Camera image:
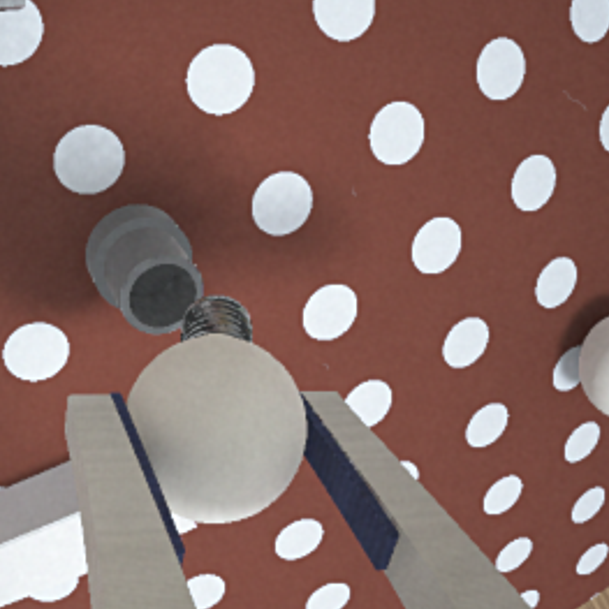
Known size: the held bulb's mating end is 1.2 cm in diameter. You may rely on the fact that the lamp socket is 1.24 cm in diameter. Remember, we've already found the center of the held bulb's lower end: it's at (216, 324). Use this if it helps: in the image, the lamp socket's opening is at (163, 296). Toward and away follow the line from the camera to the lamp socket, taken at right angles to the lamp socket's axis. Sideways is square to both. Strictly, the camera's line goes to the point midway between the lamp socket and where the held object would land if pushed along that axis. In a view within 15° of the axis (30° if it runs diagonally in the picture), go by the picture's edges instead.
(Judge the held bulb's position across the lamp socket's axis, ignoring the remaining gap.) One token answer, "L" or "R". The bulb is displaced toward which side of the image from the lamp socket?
R

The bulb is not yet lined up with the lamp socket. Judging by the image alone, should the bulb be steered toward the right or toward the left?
Toward the left

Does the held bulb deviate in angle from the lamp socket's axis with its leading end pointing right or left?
right

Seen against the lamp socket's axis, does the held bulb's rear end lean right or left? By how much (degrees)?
left, 18 deg
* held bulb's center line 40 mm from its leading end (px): (212, 491)
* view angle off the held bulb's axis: 33 deg

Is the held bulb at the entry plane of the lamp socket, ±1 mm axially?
no
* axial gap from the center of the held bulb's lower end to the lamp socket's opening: 12.0 mm
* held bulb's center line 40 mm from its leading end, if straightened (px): (312, 470)
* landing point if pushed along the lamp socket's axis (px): (194, 292)
